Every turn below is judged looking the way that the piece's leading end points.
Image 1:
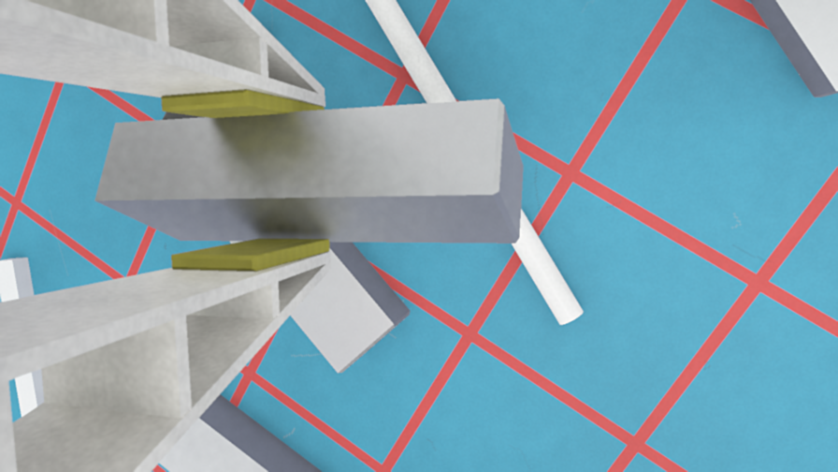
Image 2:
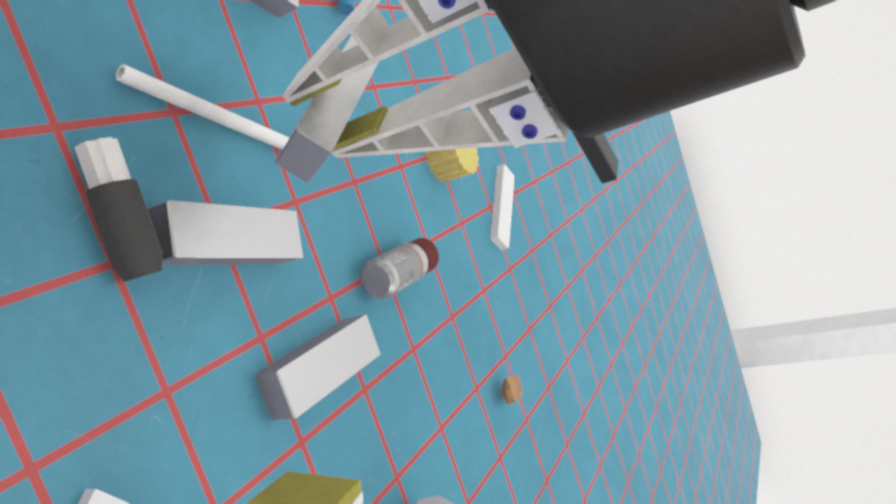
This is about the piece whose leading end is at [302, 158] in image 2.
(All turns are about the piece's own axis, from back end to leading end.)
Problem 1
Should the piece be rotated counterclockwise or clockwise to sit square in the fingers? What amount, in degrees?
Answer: 23° counterclockwise
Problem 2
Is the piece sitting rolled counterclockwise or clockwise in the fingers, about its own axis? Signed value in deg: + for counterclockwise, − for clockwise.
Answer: -23
